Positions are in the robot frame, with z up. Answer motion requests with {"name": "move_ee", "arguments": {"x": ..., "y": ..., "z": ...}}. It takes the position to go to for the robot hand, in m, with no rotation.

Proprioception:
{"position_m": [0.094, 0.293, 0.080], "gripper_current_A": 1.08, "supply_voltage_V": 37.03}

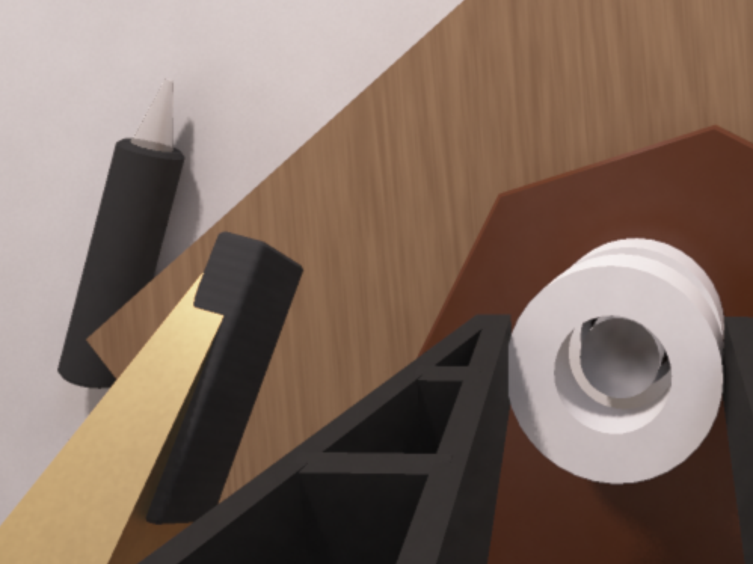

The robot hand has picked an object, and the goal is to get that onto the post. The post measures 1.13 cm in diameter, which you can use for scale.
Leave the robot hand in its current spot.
{"name": "move_ee", "arguments": {"x": 0.094, "y": 0.293, "z": 0.080}}
